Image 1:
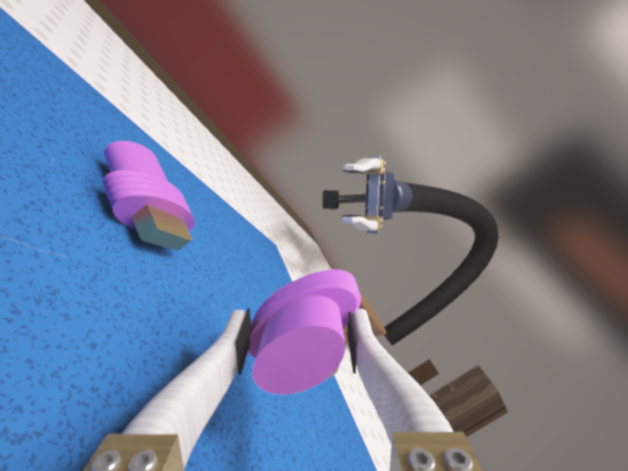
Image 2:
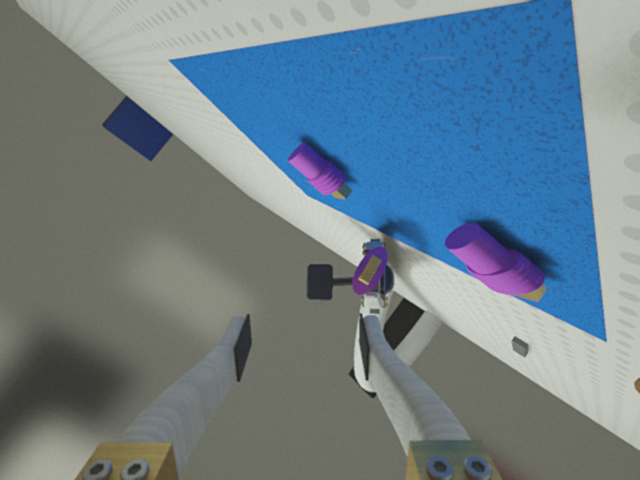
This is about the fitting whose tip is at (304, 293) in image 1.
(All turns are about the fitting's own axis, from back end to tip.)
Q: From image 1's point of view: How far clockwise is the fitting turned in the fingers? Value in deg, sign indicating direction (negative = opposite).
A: -29.6
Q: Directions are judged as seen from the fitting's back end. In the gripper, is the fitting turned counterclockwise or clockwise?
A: Counterclockwise
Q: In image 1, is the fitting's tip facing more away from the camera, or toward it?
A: Away
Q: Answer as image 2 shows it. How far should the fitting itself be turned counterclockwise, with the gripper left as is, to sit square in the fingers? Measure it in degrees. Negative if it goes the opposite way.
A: 29.6
